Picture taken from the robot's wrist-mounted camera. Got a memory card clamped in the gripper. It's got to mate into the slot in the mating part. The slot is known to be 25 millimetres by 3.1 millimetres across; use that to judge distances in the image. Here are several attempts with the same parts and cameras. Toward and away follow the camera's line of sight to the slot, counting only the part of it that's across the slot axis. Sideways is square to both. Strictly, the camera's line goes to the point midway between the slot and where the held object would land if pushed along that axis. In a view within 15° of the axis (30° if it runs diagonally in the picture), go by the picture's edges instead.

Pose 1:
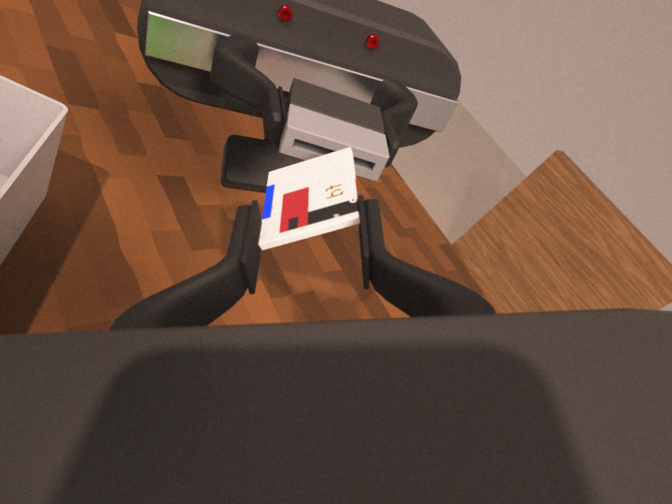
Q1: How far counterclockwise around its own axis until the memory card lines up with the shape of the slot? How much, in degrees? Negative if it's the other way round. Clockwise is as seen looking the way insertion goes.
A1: -38

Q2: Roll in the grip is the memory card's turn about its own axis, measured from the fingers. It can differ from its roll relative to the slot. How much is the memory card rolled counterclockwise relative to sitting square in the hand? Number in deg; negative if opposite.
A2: 15

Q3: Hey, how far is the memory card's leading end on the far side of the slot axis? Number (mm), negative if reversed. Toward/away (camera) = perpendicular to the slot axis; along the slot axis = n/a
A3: -2

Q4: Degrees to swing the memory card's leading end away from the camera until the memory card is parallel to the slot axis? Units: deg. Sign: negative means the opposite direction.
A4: -2
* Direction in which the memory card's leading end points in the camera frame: [-0.03, -0.65, 0.76]

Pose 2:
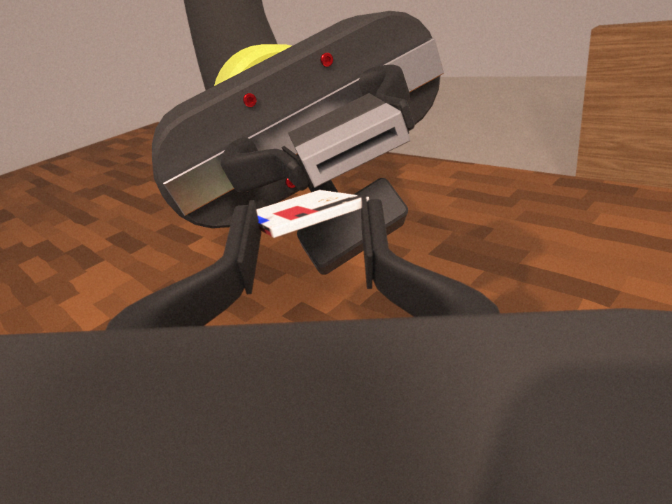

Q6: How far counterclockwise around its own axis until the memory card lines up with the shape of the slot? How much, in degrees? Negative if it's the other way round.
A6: 13

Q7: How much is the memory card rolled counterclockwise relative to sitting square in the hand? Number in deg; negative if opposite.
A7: 12

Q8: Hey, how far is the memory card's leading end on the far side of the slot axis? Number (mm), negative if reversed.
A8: 2

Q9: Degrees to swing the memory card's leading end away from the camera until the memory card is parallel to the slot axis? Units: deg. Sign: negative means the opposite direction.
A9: -9
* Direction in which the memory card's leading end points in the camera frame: [-0.39, -0.17, 0.90]

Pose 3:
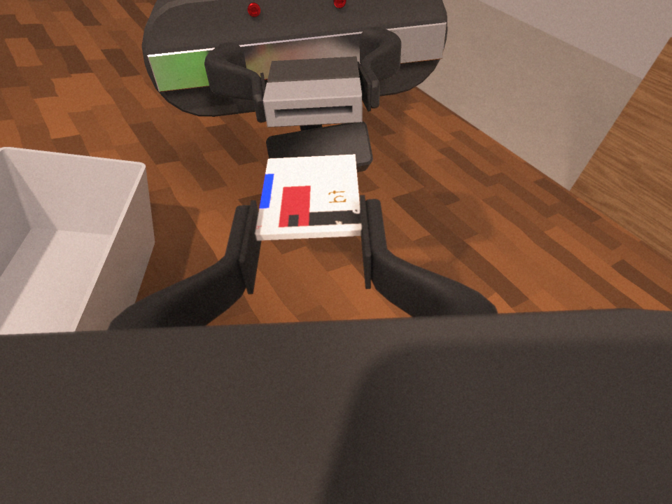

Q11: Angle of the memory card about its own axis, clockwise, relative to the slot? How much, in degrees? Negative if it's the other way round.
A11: 0

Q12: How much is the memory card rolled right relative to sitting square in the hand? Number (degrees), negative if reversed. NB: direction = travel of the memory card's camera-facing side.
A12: 0

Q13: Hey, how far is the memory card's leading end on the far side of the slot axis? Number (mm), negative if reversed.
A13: 0

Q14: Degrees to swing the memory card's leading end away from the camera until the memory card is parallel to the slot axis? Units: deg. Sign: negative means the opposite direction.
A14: 0
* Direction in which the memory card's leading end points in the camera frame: [-0.02, -0.68, 0.73]

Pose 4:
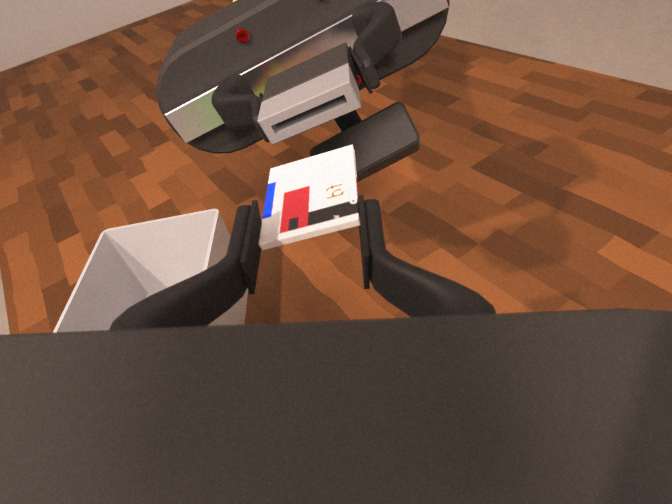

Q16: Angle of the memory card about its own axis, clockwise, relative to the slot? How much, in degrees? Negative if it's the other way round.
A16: 6

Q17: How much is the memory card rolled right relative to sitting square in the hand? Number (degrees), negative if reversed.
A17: -15

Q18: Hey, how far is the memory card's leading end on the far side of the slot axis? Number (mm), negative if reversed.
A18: 2

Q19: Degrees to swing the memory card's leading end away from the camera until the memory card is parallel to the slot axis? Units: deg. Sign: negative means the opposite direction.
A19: 0
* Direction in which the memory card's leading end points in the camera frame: [-0.02, -0.68, 0.73]

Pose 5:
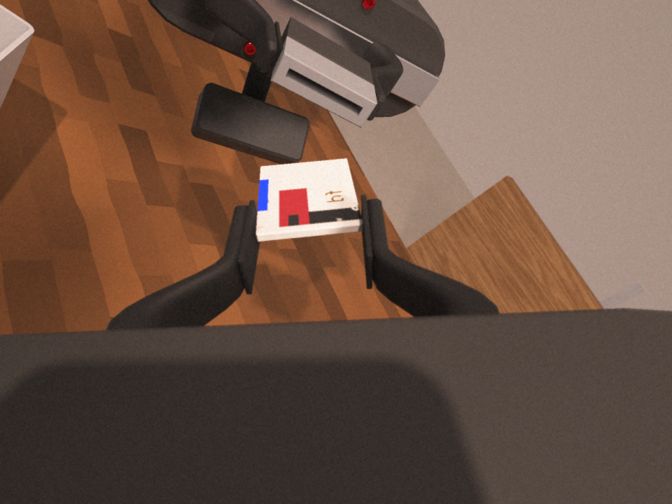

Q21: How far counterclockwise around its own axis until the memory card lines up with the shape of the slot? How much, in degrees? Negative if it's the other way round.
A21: -32

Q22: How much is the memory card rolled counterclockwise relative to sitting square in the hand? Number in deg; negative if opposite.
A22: 0

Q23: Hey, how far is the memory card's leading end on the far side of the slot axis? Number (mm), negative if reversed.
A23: 11

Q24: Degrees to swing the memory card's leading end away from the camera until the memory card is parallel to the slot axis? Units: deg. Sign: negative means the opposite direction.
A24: -5
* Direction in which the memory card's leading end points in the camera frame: [-0.10, -0.62, 0.78]

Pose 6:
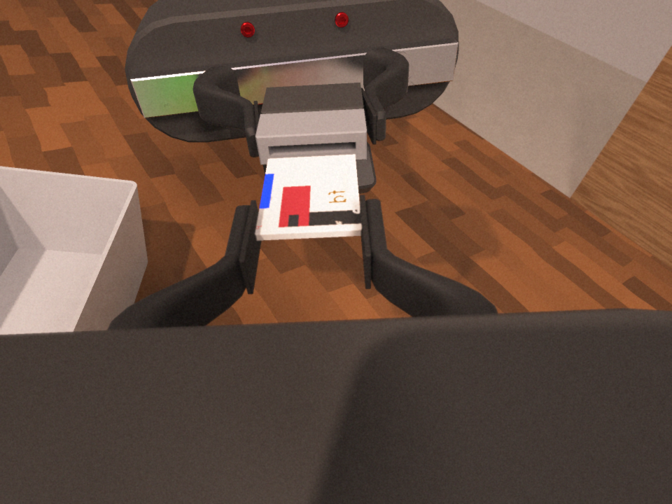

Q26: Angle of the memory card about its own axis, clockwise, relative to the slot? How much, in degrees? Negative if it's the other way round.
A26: 0

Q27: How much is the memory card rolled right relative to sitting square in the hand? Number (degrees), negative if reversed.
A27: 0

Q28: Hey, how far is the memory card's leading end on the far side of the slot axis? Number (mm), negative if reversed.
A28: 0

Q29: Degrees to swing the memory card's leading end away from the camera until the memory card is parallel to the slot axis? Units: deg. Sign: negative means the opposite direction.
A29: 0
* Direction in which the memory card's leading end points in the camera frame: [-0.02, -0.68, 0.73]

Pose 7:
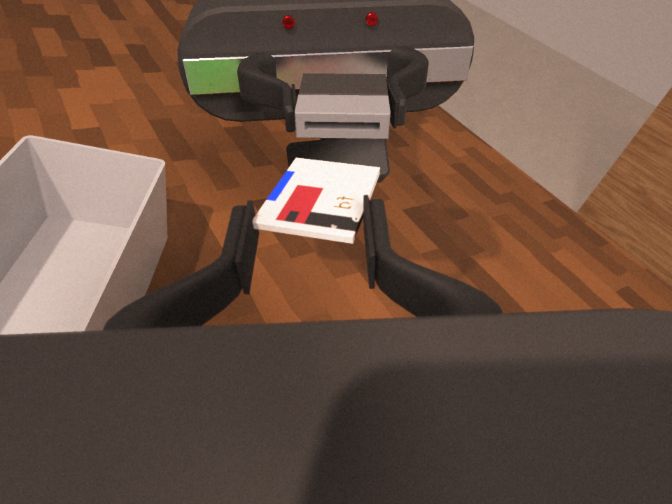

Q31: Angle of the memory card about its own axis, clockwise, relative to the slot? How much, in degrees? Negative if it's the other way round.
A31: -1

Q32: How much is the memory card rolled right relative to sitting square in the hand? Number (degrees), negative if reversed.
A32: 2

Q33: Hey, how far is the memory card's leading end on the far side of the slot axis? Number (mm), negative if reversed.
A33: -4

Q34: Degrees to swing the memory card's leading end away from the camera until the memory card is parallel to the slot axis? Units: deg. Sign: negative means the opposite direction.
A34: -2
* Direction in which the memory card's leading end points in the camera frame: [0.26, -0.62, 0.75]
